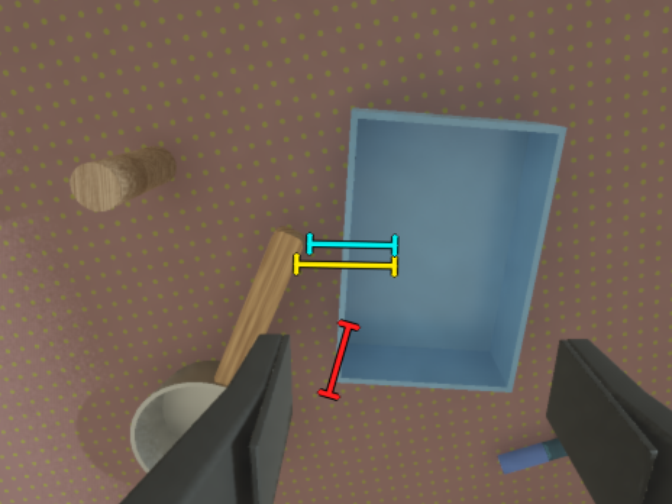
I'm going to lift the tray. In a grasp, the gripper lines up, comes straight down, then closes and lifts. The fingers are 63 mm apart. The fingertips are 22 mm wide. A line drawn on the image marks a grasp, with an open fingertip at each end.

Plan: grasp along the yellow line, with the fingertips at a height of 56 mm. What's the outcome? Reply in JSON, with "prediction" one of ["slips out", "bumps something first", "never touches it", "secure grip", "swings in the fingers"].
{"prediction": "never touches it"}
